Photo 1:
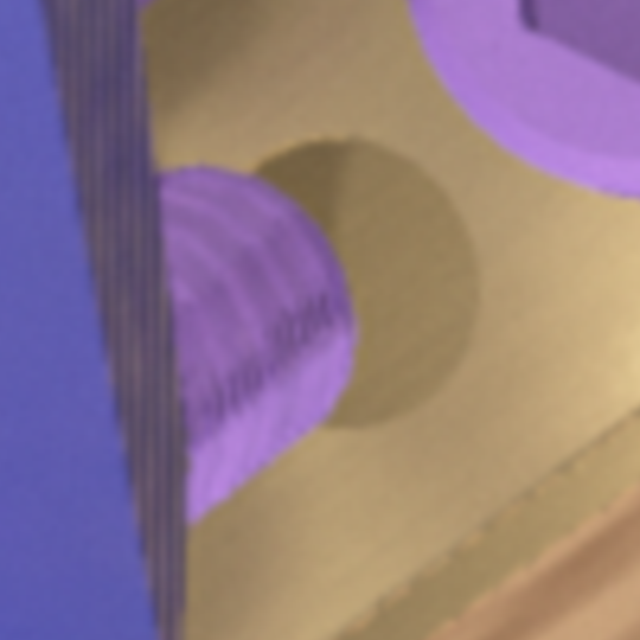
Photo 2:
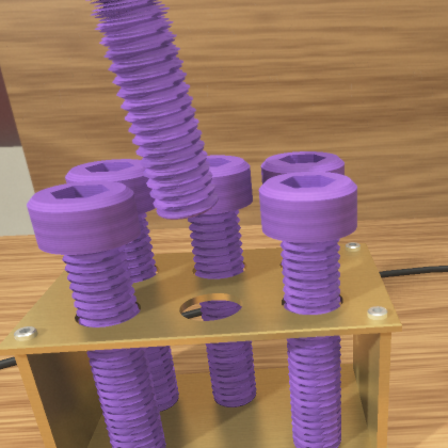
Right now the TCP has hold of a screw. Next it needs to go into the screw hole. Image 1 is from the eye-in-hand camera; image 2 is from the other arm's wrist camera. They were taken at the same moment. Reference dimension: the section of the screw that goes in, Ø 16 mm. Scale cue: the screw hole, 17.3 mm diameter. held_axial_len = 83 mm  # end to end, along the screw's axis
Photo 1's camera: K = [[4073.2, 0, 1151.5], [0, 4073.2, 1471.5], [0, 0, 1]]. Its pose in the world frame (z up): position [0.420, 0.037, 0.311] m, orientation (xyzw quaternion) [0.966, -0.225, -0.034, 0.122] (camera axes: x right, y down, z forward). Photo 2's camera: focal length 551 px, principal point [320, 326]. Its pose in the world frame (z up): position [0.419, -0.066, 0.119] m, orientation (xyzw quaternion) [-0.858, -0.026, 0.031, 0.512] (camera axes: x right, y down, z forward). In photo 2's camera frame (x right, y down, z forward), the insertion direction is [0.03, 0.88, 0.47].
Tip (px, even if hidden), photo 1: [214, 312]
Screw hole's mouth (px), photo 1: [338, 283]
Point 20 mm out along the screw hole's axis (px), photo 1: [266, 272]
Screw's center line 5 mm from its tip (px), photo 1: [191, 326]
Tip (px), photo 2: [188, 206]
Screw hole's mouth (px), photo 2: [211, 306]
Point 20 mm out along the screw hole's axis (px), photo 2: [202, 237]
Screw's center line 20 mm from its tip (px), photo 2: [164, 125]
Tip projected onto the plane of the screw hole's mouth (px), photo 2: [202, 309]
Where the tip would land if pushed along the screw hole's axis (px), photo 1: [324, 324]

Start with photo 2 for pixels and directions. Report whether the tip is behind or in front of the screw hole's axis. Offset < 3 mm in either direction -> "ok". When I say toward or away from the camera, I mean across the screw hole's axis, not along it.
ok

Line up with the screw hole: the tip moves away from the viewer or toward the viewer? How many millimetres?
1.0 mm away

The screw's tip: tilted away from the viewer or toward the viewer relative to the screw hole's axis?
Away

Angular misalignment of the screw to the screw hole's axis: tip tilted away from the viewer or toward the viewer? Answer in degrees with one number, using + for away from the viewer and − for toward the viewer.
+5.7

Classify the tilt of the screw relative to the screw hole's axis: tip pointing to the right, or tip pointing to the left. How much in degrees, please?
7.9 deg right

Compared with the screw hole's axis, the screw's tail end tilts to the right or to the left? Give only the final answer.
Left
